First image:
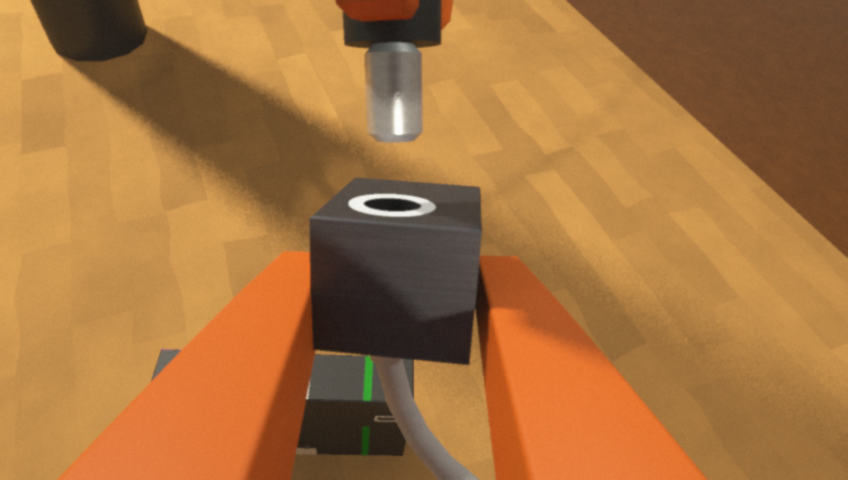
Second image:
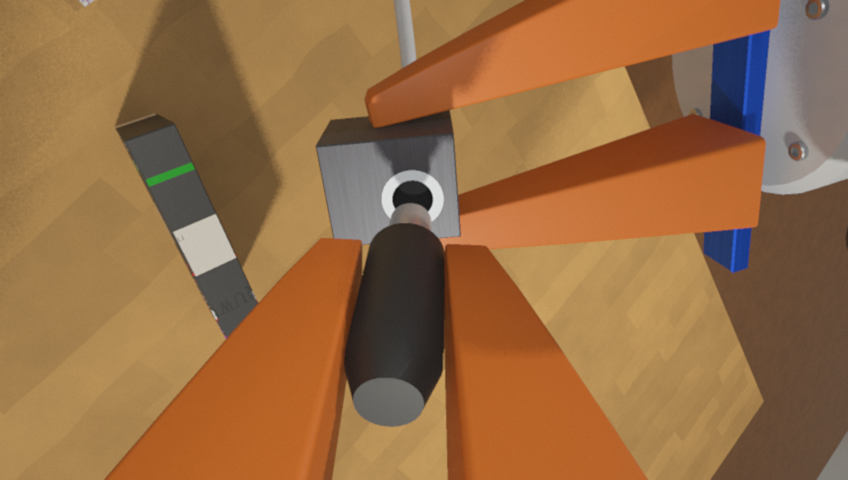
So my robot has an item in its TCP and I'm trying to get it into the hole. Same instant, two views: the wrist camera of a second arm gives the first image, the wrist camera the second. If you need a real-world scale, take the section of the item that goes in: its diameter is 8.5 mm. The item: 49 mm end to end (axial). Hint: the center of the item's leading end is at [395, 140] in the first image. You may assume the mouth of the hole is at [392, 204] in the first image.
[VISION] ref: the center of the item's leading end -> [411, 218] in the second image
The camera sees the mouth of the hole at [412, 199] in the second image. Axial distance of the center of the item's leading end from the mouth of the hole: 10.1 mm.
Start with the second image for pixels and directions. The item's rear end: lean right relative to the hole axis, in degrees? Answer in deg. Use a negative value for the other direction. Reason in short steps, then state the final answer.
Tip at [411, 218]
30 mm back along its center line: [399, 311]
If it were straight, that would be at [407, 299]
The difference has a component of 7.0 px left
At about 6.29 px/mm, that's 7.0 / 6.29 = 1.1 mm
Its rear end leans asin(1.1 / 30) = 2° that way, so its tip points right
Answer: -2

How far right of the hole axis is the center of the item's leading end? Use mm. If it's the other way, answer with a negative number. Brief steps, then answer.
Tip at [411, 218], hole at [412, 199]
Gap along the axis ≈ 10.1 mm
Pushed straight in, it lands at [412, 199]
Its miss has a component of 0.4 px left
Scale that way ≈ 4.47 px/mm
Offset = 0.4 / 4.47 = 0.1 mm
Answer: -0.1

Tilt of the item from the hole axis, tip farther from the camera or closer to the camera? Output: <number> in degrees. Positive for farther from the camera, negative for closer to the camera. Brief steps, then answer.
Tip at [411, 218]
30 mm back along its center line: [399, 311]
If it were straight, that would be at [407, 299]
The difference has a component of 12.7 px farther from the camera
At about 5.23 px/mm, that's 12.7 / 5.23 = 2.4 mm
Its rear end leans asin(2.4 / 30) = 5° that way, so its tip points closer to the camera
Answer: -5
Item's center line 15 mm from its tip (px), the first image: [392, 37]
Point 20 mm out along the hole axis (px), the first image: [397, 73]
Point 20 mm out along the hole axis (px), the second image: [410, 240]
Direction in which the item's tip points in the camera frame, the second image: [0.04, -0.53, 0.85]
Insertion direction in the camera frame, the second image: [0.00, -0.46, 0.89]
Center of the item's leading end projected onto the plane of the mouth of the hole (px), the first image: [392, 204]

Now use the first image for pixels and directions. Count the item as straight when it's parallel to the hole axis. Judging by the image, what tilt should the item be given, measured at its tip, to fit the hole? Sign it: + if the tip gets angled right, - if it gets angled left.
-4°

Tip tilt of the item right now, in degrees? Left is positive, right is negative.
-4°
